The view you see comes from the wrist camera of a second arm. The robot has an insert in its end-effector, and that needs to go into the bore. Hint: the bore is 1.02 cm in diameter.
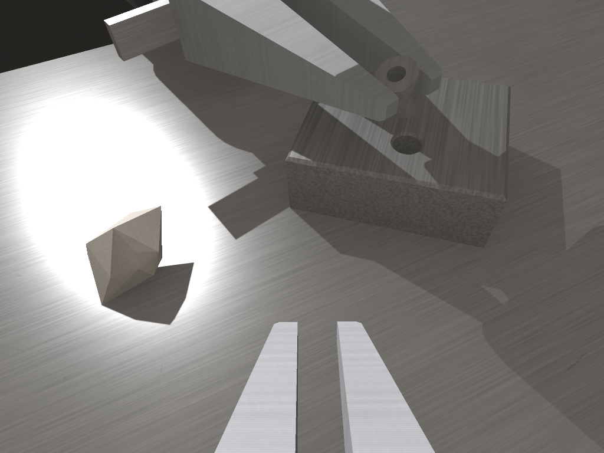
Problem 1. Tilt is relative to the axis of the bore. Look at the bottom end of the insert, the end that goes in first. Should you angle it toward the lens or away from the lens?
toward

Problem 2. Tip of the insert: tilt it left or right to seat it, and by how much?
Left by 15°

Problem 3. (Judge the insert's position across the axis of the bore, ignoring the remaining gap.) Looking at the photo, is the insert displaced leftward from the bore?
Yes
